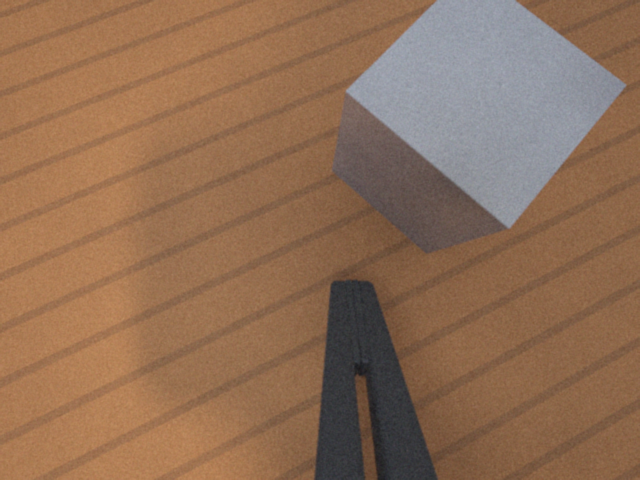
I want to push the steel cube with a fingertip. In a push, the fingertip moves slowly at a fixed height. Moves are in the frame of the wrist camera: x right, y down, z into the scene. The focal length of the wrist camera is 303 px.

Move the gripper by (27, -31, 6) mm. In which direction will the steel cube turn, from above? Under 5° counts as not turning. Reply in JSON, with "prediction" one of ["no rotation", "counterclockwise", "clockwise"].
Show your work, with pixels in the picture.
The push goes from (350, 287) to (424, 198).
In the picture, it goes mostly up.
The center of mass is at (444, 138). Projected to the push's height, it's at (426, 158).
The push's line passes right of the center of mass.
Pushing up, right of the center of mass, turns it counterclockwise.
Answer: {"prediction": "counterclockwise"}
